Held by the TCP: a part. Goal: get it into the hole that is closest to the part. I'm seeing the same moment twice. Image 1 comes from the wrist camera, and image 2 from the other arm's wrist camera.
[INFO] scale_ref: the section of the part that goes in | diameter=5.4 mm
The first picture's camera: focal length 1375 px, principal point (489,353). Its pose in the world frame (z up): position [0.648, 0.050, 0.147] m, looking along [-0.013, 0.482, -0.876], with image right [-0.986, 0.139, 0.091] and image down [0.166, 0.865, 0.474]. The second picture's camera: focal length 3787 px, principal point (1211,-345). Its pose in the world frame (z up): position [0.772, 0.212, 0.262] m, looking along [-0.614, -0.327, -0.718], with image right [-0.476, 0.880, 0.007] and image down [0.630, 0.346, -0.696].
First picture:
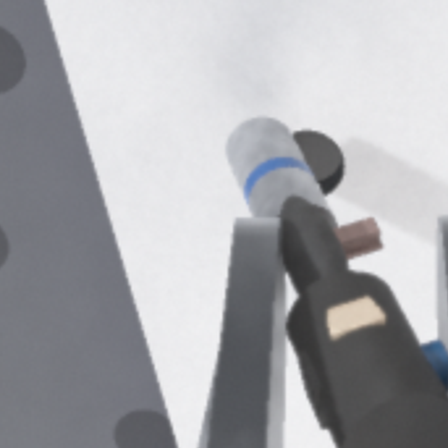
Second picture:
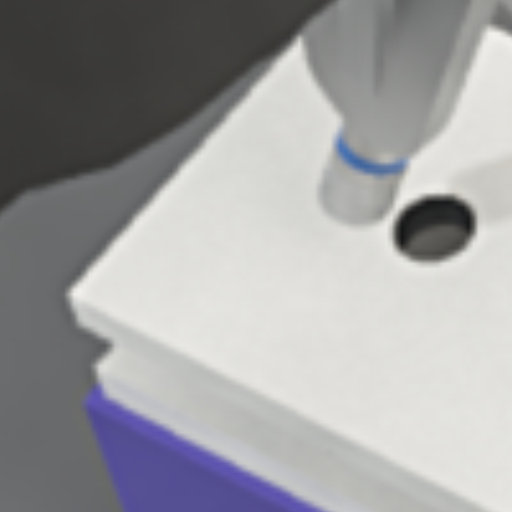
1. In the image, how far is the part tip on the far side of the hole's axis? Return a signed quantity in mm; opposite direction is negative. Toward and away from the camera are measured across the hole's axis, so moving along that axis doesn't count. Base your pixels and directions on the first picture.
-2.8

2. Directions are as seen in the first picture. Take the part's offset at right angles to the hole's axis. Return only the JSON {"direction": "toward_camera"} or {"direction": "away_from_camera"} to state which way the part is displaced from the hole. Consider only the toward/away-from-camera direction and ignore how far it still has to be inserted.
{"direction": "toward_camera"}

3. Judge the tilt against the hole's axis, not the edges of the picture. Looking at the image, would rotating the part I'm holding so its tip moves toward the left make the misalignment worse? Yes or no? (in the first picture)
Yes

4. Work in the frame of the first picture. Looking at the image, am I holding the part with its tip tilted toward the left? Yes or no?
Yes

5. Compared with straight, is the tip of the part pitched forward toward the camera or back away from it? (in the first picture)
The tip is pitched forward toward the camera.

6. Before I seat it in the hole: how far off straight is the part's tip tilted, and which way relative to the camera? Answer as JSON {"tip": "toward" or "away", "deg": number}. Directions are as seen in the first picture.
{"tip": "toward", "deg": 11}

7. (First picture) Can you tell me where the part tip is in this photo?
(258,145)

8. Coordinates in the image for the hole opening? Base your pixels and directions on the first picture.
(307,165)

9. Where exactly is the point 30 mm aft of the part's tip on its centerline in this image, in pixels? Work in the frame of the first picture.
(381,398)

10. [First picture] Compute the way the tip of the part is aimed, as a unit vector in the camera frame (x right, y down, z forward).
[-0.37, -0.63, 0.68]

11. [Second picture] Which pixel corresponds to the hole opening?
(433,228)

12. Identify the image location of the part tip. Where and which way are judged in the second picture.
(354,198)

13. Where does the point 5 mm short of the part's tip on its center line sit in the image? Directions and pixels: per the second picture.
(370,153)

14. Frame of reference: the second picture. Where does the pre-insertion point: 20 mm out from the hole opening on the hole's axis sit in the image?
(392,54)

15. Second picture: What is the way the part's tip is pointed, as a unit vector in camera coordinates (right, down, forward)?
[-0.36, 0.71, 0.60]

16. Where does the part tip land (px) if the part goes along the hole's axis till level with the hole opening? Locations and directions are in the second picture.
(364,236)

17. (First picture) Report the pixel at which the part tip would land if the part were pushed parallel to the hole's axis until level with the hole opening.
(261,126)
